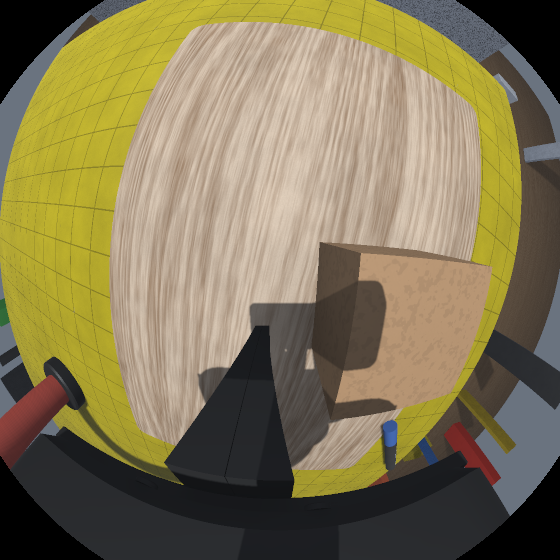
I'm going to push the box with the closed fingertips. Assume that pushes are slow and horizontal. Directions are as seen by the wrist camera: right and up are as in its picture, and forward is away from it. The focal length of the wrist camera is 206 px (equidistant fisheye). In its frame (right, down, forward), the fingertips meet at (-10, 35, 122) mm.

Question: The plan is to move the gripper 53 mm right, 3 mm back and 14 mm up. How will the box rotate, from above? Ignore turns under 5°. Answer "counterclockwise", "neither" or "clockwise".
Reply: neither

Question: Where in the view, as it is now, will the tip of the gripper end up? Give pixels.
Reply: (350, 315)

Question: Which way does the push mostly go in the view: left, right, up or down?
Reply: right

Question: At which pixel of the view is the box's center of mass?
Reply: (391, 317)

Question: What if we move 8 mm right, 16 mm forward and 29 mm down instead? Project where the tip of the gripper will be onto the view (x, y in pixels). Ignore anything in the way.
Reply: (276, 369)
